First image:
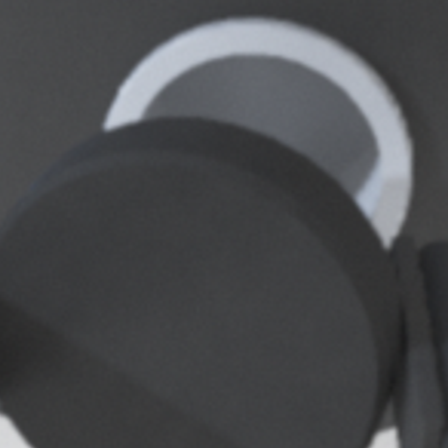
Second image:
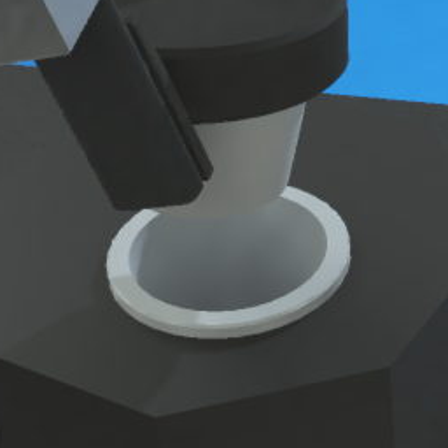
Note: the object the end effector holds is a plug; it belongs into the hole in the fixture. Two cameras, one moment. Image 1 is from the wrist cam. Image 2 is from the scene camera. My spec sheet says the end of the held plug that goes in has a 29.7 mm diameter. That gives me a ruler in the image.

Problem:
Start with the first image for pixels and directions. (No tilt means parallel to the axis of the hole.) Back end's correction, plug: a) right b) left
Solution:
a
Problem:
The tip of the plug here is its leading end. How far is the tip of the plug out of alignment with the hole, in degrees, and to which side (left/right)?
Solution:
9 degrees, right
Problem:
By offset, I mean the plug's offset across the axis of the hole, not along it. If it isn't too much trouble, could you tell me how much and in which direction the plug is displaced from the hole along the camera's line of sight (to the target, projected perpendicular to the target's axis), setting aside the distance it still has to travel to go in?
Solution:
1.6 mm away from the camera
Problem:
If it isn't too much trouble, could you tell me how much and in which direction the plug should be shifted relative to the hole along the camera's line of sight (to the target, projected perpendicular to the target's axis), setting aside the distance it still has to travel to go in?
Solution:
1.6 mm toward the camera
